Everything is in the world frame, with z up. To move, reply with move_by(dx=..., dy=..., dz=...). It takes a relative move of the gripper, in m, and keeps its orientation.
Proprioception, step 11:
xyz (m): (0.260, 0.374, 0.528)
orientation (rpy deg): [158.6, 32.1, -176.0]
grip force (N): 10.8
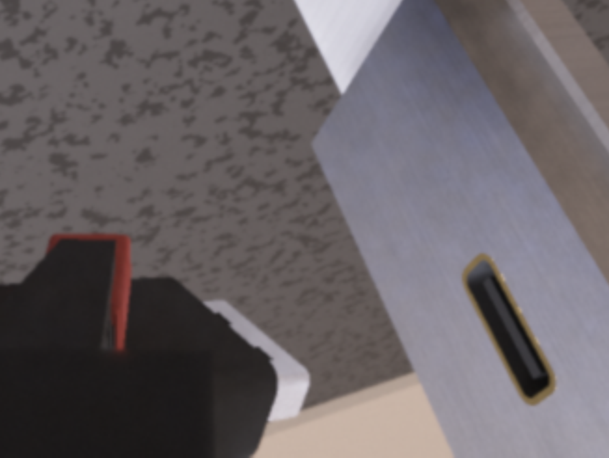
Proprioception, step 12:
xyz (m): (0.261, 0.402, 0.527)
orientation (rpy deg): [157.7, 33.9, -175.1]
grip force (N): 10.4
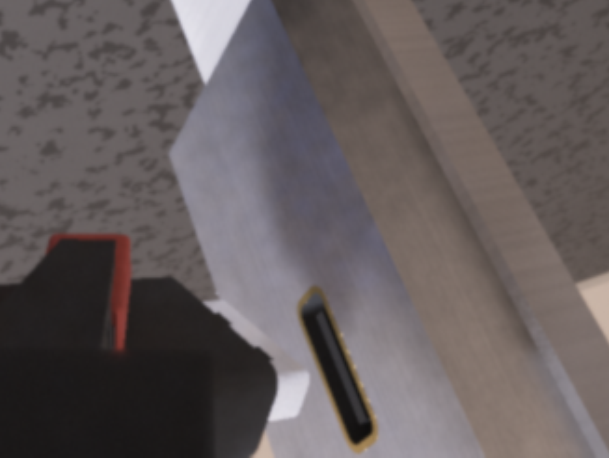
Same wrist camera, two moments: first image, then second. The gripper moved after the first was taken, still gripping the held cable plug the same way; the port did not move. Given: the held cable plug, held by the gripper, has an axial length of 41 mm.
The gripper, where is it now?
(0.261, 0.402, 0.527)

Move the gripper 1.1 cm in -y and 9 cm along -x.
move_by(dx=-0.090, dy=-0.011, dz=0.000)

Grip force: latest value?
10.4 N

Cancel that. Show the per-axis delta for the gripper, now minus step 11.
(0.001, 0.028, -0.001)
